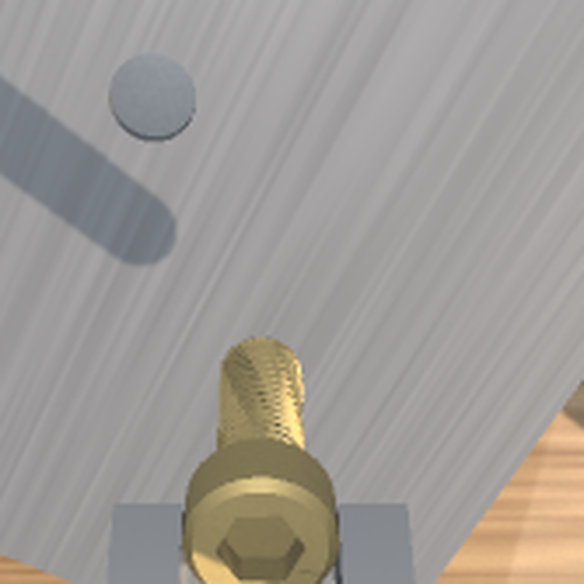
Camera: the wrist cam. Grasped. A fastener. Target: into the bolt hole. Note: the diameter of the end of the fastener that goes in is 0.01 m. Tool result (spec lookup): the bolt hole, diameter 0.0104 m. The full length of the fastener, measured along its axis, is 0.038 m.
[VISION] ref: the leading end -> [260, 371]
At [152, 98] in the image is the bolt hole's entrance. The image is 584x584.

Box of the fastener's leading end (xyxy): [221, 336, 299, 406]
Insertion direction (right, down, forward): [0.00, -0.56, 0.83]
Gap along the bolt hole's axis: 14 mm
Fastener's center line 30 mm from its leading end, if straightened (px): [260, 506]
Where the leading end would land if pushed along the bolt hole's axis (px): [260, 321]
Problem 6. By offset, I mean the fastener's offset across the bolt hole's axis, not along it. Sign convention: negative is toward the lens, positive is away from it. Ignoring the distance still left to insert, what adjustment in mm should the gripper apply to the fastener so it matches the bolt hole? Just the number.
-27
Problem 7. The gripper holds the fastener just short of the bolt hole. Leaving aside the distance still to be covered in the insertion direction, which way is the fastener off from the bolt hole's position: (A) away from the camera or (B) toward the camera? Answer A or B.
A
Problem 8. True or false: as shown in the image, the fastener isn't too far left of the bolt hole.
True
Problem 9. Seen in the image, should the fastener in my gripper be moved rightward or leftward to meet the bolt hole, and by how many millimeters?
Leftward, 16 mm
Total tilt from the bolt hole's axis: 0°
